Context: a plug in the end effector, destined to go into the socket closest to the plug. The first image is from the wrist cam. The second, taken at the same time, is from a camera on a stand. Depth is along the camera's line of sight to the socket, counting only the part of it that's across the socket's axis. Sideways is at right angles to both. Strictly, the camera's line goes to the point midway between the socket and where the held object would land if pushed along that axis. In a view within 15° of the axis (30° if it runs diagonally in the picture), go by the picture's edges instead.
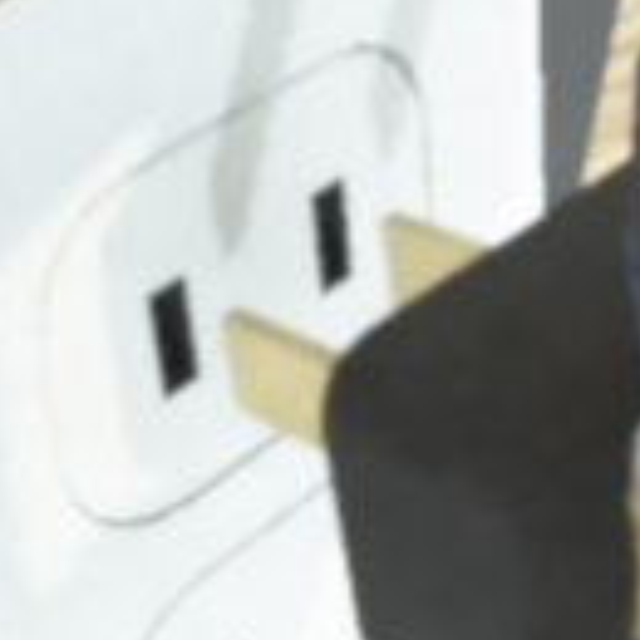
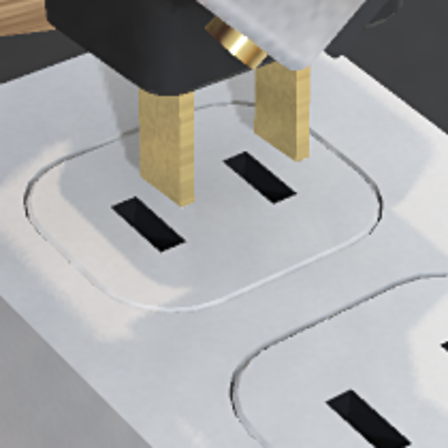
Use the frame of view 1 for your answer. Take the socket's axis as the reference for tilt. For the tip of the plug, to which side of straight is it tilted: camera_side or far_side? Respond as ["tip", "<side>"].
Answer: ["tip", "far_side"]

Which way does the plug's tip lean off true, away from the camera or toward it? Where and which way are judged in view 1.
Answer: Away

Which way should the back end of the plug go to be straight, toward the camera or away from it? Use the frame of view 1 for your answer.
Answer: Away from the camera, by 5°.

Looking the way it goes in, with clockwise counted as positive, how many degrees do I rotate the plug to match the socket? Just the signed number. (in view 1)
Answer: -2

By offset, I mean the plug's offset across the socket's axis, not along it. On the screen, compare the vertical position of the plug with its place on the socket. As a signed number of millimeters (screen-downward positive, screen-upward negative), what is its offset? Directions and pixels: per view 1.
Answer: -0.6 mm

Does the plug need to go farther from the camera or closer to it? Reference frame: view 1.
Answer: Closer to the camera, by 1.5 mm.

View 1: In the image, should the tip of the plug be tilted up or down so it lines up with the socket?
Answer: up
